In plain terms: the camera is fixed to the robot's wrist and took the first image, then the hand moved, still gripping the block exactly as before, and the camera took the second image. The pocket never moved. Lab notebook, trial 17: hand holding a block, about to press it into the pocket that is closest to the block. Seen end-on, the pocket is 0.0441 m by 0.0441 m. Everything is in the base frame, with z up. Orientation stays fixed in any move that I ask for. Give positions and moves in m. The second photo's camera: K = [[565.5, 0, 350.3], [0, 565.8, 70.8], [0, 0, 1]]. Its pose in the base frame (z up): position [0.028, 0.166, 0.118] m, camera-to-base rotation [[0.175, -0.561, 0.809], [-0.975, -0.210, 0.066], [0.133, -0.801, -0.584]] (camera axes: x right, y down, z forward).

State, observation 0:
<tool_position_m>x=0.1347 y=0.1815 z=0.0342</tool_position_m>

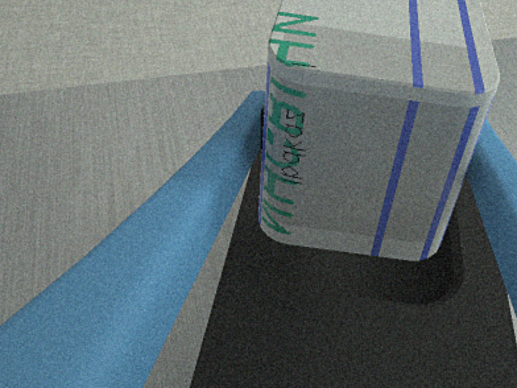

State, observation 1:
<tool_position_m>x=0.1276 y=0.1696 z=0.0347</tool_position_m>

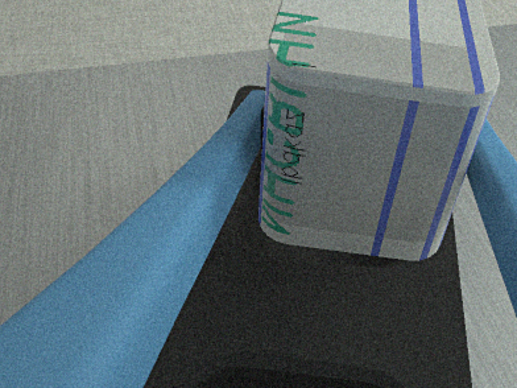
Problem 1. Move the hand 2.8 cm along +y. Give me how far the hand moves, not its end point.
x=0.0000 y=0.0280 z=0.0000
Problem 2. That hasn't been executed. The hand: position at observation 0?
x=0.1347 y=0.1815 z=0.0342
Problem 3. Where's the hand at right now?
x=0.1276 y=0.1696 z=0.0347
